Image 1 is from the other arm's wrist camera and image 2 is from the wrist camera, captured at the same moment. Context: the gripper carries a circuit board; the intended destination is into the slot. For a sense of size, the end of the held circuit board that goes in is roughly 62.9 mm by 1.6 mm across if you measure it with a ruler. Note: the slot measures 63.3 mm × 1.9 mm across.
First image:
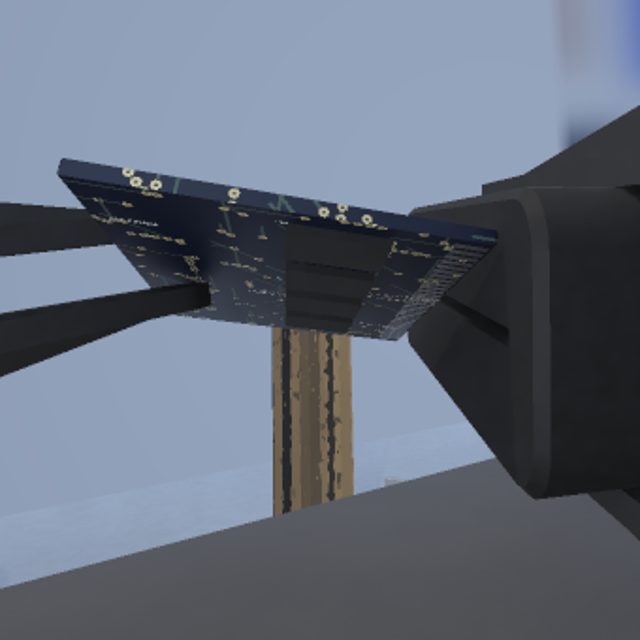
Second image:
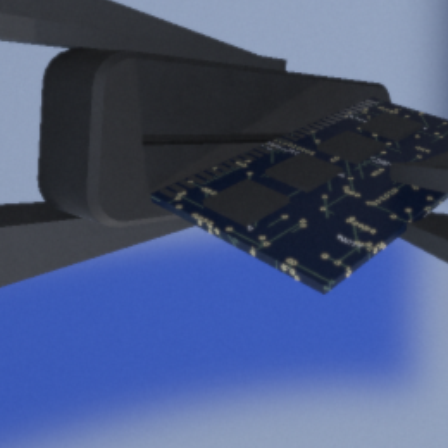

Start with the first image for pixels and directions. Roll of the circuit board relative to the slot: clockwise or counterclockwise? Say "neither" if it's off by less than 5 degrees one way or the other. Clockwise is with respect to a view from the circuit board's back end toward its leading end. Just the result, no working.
Counterclockwise
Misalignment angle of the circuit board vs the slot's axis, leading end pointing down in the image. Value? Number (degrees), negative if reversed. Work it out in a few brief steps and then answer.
Leading end at [432, 302]
30 mm back along its center line: [212, 273]
If it were straight, that would be at [209, 311]
The difference has a component of 37.8 px up in the image
At about 7.54 px/mm, that's 37.8 / 7.54 = 5.0 mm
Its back end leans asin(5.0 / 30) = 10° that way, so its leading end points down in the image
=> 10
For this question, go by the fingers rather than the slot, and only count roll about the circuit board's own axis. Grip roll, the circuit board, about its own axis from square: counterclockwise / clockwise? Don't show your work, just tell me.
Counterclockwise
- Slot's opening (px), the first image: [446, 301]
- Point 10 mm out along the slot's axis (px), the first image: [377, 304]
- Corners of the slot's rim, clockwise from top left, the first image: [415, 278], [506, 327], [506, 346], [416, 288]
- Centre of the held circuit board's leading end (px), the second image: [282, 139]
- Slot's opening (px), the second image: [274, 138]
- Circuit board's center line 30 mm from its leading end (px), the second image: [398, 183]
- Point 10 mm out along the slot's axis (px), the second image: [310, 143]
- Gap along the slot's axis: 2.1 mm
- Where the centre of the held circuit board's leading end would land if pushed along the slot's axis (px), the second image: [274, 137]
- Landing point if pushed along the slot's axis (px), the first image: [446, 302]
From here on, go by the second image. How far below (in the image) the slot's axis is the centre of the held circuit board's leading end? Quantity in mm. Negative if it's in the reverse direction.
-0.1
